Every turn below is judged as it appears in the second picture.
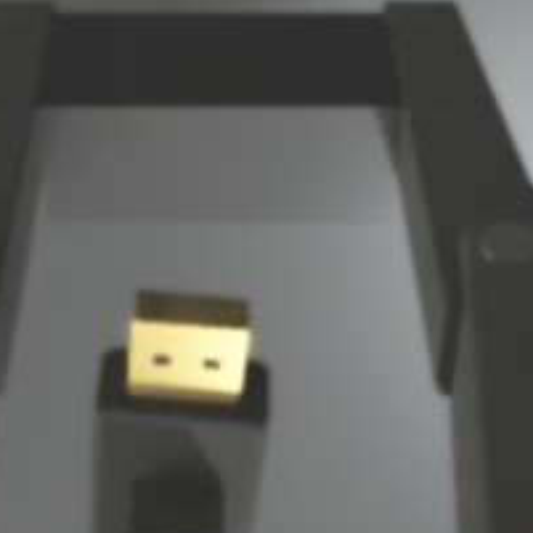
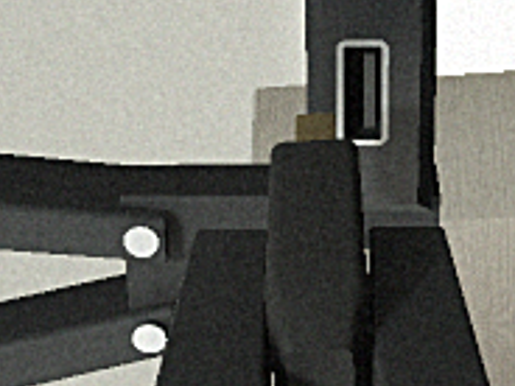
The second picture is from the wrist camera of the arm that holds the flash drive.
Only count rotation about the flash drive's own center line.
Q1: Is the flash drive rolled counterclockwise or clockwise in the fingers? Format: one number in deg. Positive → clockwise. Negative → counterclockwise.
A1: -2.5
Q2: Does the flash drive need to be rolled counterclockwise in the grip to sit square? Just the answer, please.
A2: No
